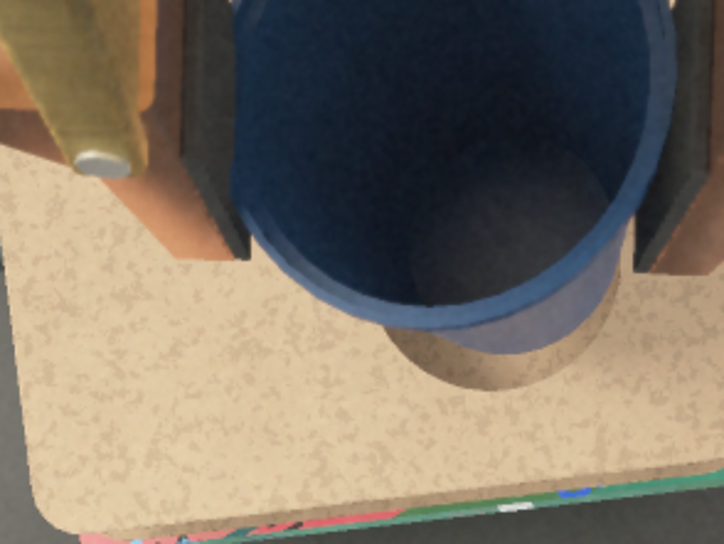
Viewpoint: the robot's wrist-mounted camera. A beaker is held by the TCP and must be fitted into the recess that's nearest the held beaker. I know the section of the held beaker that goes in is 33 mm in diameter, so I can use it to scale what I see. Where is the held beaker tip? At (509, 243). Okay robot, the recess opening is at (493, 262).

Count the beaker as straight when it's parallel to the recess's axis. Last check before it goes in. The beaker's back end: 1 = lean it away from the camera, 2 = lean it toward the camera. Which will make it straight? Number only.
1
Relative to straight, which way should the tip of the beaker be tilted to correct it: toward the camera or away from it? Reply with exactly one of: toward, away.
toward
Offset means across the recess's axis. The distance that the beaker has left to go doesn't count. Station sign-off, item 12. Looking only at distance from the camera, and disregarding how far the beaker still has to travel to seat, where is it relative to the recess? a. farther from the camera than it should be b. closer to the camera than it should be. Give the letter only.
b
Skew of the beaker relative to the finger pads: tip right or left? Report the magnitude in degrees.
Right, 11 degrees
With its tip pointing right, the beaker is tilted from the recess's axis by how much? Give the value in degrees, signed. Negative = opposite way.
8
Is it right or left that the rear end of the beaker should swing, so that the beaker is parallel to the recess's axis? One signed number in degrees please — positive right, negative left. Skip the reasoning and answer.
8
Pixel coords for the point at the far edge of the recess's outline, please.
(494, 133)
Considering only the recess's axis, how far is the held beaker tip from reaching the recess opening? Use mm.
23.1 mm
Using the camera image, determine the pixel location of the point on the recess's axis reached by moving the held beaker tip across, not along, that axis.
(492, 216)
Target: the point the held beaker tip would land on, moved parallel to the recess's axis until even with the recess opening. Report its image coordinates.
(508, 286)
